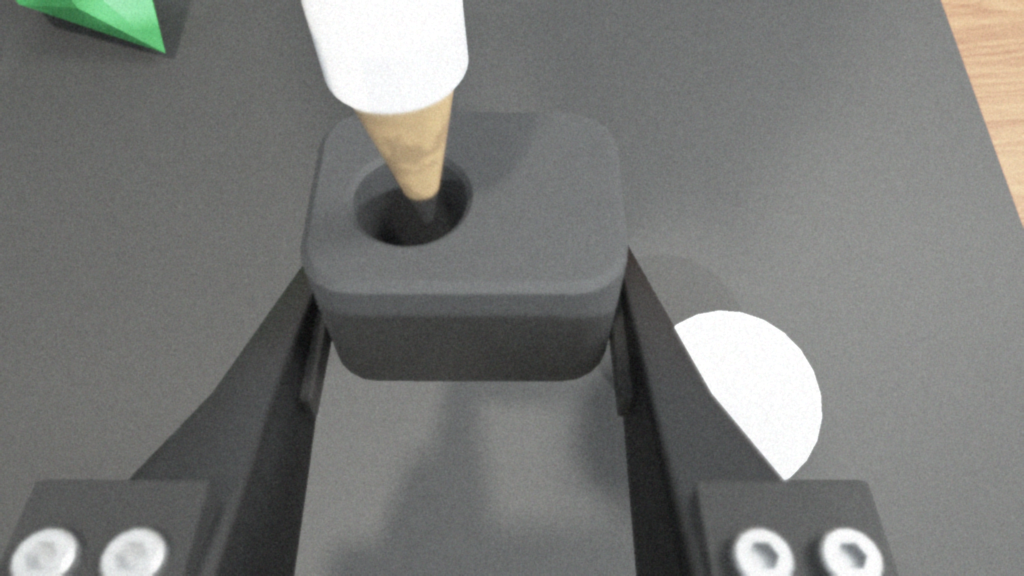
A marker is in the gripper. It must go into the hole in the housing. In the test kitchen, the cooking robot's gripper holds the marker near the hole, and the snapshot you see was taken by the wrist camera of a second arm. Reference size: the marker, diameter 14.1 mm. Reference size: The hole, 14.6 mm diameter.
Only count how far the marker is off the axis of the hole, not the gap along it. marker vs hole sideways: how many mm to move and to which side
1.8 mm, left

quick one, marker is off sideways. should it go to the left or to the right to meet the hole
to the left

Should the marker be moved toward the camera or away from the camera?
away from the camera

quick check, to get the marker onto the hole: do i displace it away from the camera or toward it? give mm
away from the camera, 4.2 mm

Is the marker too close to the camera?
Yes.

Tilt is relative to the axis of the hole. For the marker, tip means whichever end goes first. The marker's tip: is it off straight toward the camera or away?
Toward, by 2.1°.

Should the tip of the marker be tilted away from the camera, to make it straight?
Yes

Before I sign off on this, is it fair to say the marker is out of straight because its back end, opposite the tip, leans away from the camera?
Yes

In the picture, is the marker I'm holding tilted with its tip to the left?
No
